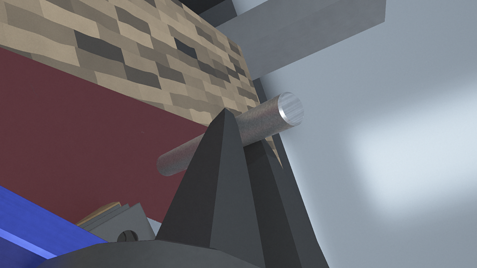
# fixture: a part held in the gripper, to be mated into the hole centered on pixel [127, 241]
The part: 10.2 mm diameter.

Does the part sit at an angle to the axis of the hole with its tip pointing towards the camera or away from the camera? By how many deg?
Away, 0.7°

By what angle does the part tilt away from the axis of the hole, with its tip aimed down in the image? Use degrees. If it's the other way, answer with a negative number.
5.0

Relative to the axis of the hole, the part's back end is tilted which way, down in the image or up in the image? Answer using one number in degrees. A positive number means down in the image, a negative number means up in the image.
-5.0

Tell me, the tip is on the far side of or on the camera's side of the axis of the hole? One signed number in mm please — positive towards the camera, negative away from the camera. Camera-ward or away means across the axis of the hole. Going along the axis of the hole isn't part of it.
-10

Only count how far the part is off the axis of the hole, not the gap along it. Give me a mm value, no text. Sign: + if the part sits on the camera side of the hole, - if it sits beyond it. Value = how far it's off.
-10

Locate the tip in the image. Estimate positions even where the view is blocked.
[166, 165]

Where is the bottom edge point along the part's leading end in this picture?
[166, 174]

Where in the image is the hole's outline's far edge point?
[138, 240]

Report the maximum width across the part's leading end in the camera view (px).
19 px

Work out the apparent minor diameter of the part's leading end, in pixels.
17 px

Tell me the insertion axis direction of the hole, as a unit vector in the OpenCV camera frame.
[-0.61, 0.19, 0.77]

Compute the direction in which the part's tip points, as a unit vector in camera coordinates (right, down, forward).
[-0.59, 0.27, 0.76]

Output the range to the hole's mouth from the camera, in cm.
18.3 cm

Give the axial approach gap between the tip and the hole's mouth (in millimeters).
22 mm

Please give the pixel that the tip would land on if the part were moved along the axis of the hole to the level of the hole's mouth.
[146, 170]

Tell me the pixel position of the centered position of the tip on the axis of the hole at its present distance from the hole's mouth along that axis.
[146, 244]

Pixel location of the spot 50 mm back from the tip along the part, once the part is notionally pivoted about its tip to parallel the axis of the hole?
[230, 149]
